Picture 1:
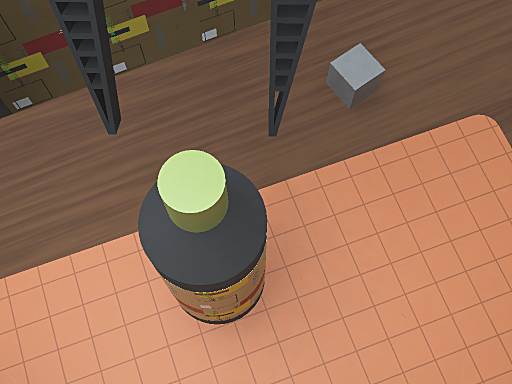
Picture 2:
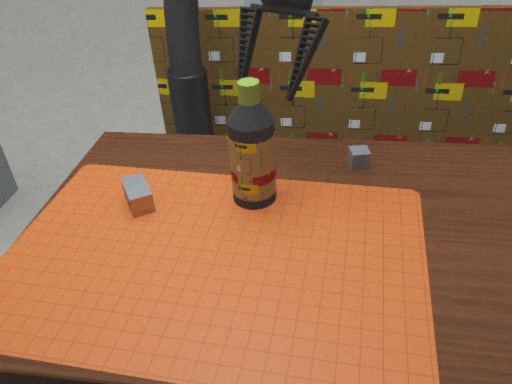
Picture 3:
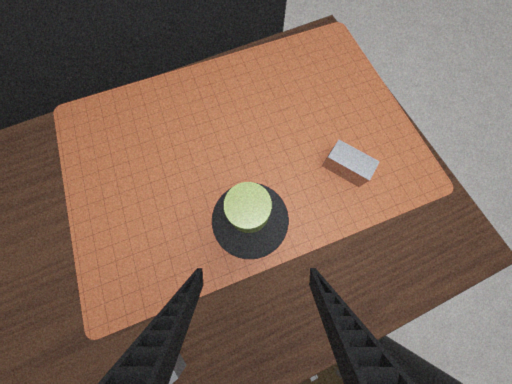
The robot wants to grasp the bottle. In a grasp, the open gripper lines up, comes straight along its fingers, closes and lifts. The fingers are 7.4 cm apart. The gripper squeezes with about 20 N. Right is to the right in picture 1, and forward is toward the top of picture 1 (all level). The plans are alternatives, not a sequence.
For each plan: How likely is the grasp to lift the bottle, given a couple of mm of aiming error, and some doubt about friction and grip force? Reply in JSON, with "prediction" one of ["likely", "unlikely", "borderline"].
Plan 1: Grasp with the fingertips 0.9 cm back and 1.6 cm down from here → {"prediction": "unlikely"}
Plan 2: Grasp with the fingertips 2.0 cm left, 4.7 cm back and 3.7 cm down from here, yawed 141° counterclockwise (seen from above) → {"prediction": "unlikely"}
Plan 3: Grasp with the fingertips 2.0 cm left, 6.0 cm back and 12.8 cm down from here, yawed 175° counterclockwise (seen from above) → {"prediction": "unlikely"}
